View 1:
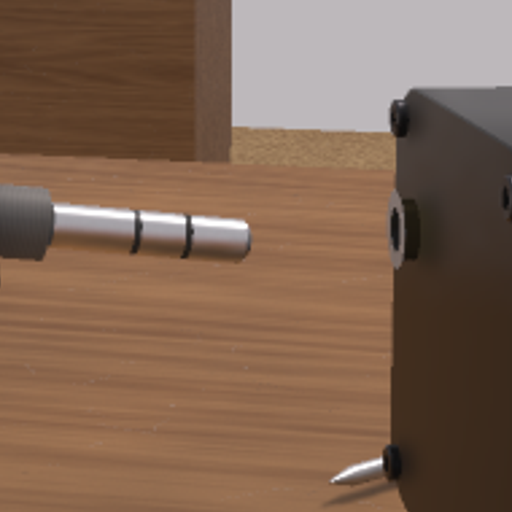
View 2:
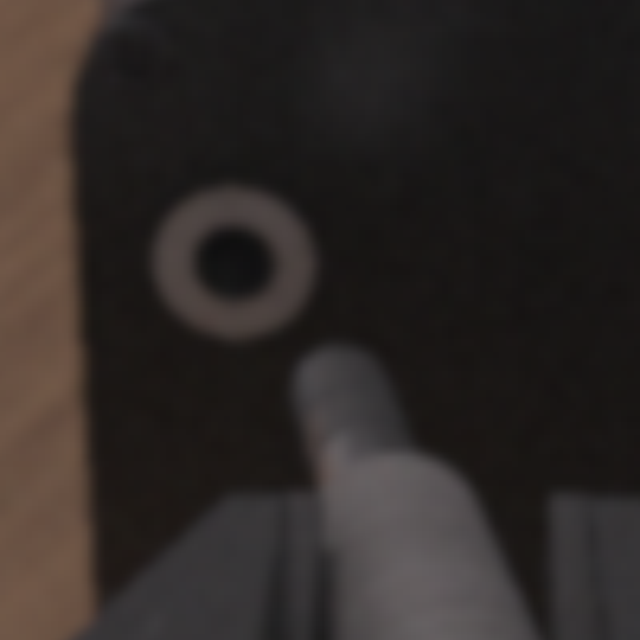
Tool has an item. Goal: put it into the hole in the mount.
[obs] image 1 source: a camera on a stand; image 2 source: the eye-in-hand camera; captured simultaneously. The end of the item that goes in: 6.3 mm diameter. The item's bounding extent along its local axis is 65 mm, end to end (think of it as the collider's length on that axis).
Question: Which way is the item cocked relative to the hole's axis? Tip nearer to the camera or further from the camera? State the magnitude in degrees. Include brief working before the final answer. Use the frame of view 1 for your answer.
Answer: If it were straight, the item would be seen about 81° from end-on
It's seen about 72° from end-on
Its tail end leans 81 - 72 = 9° nearer to the camera, so its tip points further from the camera
=> further, 9 degrees
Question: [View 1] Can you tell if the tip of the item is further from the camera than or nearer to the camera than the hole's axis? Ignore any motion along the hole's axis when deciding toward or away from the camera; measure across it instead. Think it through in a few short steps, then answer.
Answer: View 1: tip at (246, 242), hole at (395, 229)
View 2: tip at (338, 389), hole at (234, 263)
Let g be the gap along the axis, d the offset away from view 1's camera, and s the offset downward in view 1
s ≈ 1.3 mm
In view 1 it looks 21.4 mm out along the axis: 0.97 g + 0.22 d = 21.4
In view 2 it looks 8.4 mm across the axis (right is positive): -0.91 d + 0.41 s = 8.4
Solving: g = 24.0 mm, d = -8.6 mm
=> nearer
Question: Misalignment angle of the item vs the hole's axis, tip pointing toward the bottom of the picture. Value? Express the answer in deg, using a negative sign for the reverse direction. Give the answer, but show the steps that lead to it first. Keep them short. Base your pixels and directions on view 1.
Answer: Tip at (246, 242)
30 mm back along its center line: (43, 224)
If it were straight, that would be at (37, 246)
The difference has a component of 22.1 px toward the top of the picture
At about 7.11 px/mm, that's 22.1 / 7.11 = 3.1 mm
Its tail end leans asin(3.1 / 30) = 6° that way, so its tip points toward the bottom of the picture
=> 6
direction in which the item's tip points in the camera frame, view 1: [0.96, 0.10, 0.26]
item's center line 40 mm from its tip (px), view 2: (416, 603)
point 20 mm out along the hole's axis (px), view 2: (213, 372)
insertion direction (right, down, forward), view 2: [0.02, -0.42, 0.91]
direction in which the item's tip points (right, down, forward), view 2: [-0.12, -0.29, 0.95]
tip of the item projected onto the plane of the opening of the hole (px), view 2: (350, 256)
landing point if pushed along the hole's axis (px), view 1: (409, 238)
